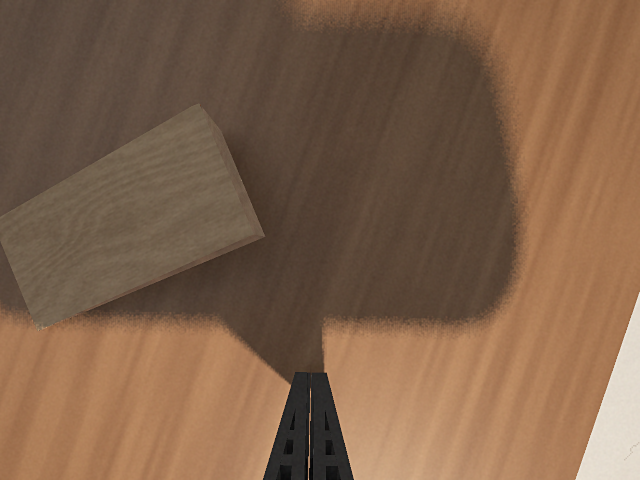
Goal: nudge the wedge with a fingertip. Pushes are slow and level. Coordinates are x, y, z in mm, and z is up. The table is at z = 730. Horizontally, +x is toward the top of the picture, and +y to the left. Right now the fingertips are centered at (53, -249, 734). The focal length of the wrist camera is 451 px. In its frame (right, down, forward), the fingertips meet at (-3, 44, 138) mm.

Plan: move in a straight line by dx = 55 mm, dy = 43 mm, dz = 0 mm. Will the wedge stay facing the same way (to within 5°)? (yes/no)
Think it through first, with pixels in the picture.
The push goes from (310, 384) to (171, 206).
In the picture, it goes mostly up.
The center of mass is at (151, 214). Projected to the push's height, it's at (157, 216).
The push's line passes right of the center of mass.
Pushing up, right of the center of mass, turns it counterclockwise.
Answer: no
